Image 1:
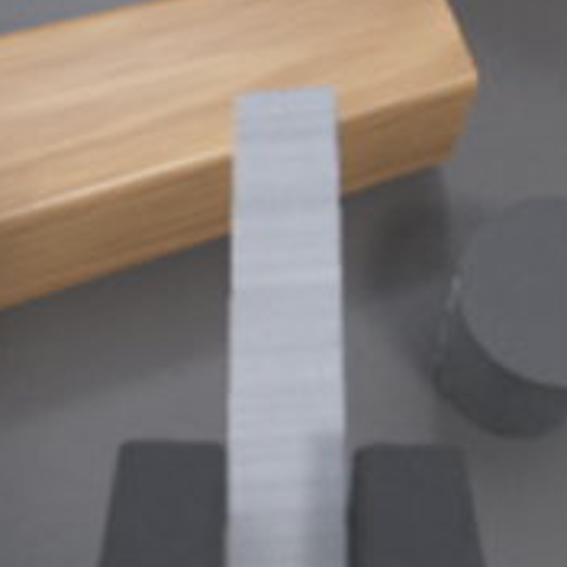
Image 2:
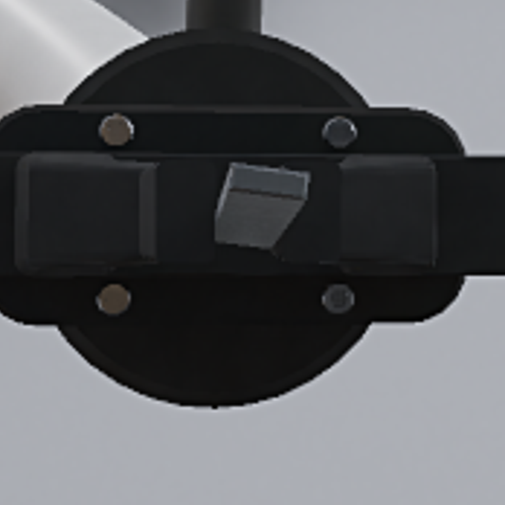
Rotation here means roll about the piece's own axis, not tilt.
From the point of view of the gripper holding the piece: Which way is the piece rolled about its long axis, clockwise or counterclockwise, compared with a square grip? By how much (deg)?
Counterclockwise, 8°
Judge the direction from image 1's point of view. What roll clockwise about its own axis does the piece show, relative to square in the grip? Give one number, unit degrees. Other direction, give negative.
-8
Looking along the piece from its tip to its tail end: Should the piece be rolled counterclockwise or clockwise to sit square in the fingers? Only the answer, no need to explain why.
Counterclockwise
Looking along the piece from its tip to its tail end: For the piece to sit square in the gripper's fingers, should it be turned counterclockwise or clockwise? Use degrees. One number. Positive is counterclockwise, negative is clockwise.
8
